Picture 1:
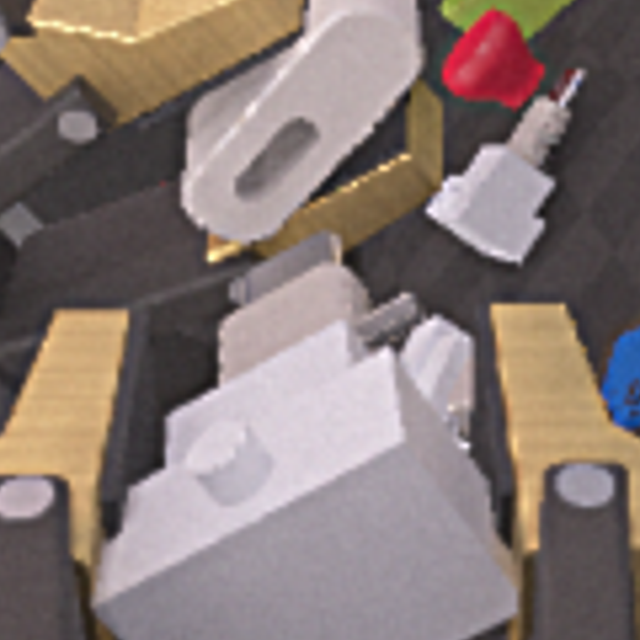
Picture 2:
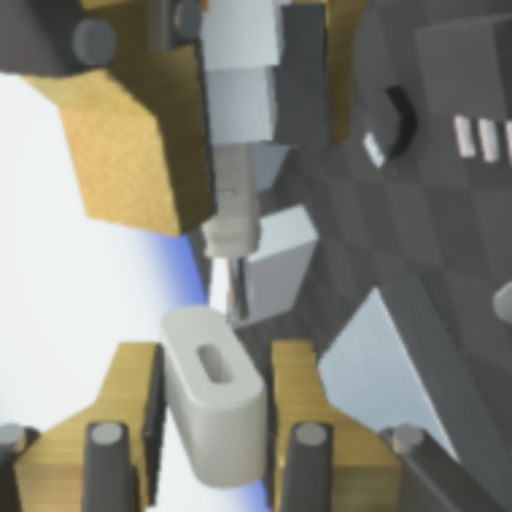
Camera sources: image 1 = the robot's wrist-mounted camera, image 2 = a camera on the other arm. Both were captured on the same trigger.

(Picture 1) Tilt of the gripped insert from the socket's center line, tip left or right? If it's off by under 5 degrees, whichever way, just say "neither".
neither

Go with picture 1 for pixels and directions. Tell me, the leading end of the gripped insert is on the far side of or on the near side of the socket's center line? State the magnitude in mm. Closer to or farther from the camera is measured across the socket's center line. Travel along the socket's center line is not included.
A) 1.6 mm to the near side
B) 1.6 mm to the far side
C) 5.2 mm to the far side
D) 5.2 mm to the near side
C

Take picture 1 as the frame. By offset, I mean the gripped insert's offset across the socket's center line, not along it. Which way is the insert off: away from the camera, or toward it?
away

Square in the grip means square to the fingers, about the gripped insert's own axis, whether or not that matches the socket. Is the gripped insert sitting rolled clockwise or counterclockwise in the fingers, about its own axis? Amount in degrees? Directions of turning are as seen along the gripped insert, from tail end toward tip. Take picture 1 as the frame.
30 degrees counterclockwise

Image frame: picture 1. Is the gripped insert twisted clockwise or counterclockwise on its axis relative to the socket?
clockwise

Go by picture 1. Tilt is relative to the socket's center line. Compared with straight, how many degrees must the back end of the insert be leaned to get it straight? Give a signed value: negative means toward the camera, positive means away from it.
+6°

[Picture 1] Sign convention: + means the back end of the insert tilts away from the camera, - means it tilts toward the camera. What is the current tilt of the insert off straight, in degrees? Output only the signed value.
-6

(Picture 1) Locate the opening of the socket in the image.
(276, 161)

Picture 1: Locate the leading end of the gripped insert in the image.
(291, 260)

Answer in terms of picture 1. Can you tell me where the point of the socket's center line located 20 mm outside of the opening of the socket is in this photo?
(276, 270)

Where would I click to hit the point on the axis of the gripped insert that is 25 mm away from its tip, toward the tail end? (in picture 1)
(299, 398)

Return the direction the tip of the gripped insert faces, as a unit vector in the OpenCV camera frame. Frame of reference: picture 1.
[-0.08, -0.41, 0.91]

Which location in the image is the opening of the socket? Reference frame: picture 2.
(215, 363)

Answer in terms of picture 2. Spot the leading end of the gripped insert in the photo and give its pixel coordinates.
(243, 307)

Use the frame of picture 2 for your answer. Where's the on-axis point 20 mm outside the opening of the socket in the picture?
(209, 256)

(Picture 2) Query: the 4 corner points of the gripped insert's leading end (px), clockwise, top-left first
(237, 294), (253, 293), (248, 320), (231, 321)

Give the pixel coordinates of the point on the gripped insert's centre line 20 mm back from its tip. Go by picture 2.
(229, 189)

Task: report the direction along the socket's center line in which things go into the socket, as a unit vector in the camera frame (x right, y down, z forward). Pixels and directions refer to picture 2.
[0.03, 0.93, 0.36]

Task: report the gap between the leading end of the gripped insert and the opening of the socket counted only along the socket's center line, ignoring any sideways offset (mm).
11.5

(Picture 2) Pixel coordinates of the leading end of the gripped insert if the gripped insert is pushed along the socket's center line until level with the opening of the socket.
(245, 368)

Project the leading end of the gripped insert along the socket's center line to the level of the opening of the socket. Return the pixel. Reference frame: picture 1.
(290, 198)

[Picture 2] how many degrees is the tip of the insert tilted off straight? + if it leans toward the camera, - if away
+5°

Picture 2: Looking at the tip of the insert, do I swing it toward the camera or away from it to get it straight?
Away
